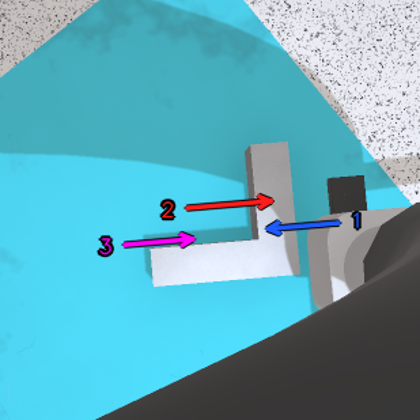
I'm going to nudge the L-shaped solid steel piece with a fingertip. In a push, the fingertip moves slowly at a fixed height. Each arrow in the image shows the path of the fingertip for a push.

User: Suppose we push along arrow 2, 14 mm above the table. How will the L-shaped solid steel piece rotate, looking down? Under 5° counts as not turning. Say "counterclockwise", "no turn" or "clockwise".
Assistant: clockwise

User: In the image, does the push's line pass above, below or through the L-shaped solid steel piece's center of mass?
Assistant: Above it

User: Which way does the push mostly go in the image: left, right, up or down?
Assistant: right

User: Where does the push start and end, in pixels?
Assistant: From (187, 208) to (270, 201)
